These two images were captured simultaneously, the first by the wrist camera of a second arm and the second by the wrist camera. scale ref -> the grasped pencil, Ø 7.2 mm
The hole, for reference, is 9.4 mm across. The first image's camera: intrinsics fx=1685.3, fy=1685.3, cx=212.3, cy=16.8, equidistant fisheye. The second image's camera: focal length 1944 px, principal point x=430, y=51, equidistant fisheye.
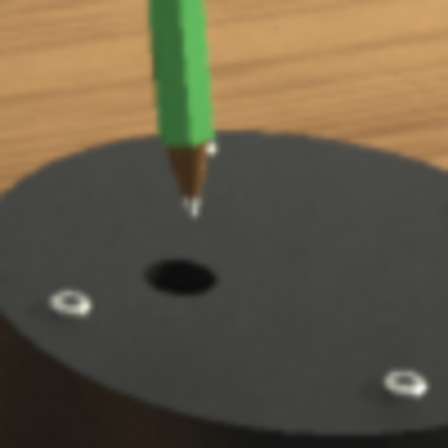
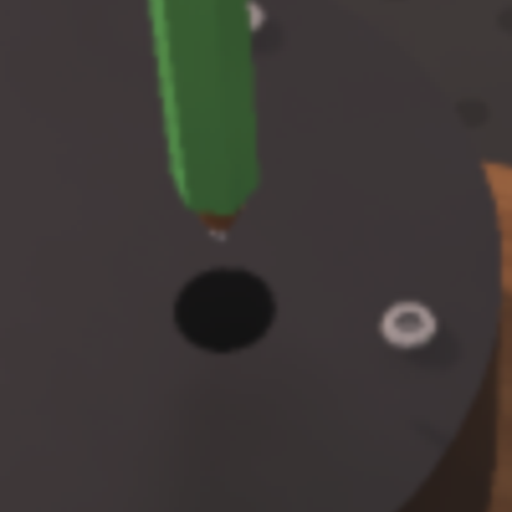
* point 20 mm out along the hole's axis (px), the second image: x=202, y=176
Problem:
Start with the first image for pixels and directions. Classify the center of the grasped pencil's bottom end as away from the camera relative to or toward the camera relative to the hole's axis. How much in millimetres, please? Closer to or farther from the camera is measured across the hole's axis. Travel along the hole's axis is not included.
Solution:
1 mm toward
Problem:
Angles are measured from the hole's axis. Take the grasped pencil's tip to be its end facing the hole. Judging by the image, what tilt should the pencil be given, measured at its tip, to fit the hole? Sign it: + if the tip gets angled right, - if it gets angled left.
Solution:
-9°
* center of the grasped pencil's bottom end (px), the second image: x=221, y=236
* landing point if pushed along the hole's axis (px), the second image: x=230, y=296
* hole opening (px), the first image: x=180, y=277
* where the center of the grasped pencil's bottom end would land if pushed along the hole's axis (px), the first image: x=186, y=282
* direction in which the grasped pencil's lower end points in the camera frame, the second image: [-0.05, 0.53, 0.85]
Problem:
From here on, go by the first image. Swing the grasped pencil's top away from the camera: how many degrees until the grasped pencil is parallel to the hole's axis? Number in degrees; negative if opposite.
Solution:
-4
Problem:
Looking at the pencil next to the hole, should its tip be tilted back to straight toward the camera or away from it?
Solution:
Its tip should be tilted back away from the camera.
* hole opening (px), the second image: x=224, y=309
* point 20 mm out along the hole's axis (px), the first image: x=194, y=134
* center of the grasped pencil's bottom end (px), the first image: x=192, y=217
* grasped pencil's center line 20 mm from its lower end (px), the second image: x=210, y=124
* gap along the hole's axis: 9 mm
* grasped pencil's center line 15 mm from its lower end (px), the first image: x=183, y=102
